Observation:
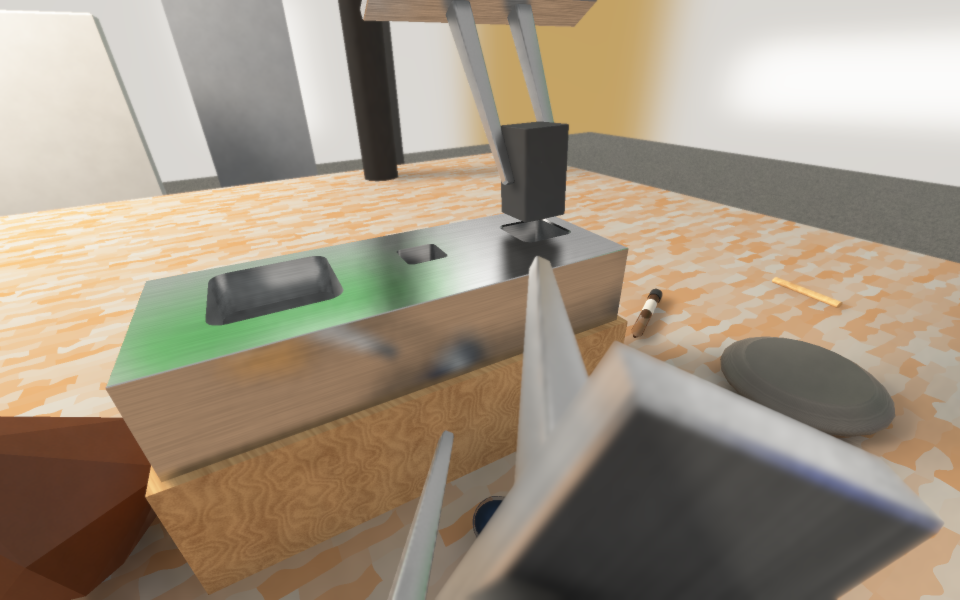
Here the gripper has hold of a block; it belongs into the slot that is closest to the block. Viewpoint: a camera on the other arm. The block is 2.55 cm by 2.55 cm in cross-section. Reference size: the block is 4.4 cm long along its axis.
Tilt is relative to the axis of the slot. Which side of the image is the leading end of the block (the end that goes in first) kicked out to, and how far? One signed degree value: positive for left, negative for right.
-2°
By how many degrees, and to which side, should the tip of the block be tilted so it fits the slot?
2° to the left
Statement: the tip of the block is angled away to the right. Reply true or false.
true
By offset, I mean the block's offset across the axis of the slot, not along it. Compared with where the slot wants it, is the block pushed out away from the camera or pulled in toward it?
Pushed out
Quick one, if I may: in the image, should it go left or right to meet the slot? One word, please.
right
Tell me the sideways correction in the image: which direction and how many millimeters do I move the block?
Right, 1.5 mm
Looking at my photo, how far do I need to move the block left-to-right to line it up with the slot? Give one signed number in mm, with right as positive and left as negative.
+1.5 mm
